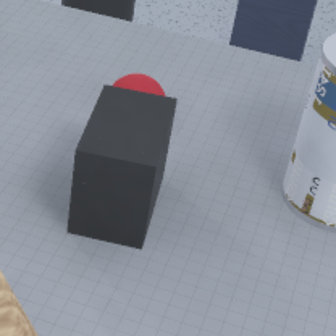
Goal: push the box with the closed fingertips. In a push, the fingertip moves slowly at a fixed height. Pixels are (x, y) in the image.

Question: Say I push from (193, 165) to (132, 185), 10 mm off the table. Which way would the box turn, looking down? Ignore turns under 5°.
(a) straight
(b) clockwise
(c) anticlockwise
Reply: c
